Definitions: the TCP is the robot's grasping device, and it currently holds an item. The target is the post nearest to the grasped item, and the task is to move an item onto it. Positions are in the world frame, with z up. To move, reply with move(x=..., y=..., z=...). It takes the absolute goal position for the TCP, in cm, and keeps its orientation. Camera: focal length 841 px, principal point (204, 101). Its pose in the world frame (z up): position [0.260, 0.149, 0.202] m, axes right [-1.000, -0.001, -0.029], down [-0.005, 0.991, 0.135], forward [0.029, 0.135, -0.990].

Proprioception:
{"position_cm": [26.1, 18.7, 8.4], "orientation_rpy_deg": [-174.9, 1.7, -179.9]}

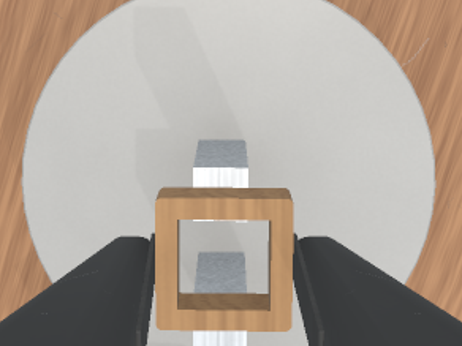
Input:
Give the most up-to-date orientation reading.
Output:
[-174.9, 1.7, -179.9]

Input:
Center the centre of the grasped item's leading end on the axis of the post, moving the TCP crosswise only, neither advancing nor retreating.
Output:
move(x=26.2, y=18.6, z=8.4)
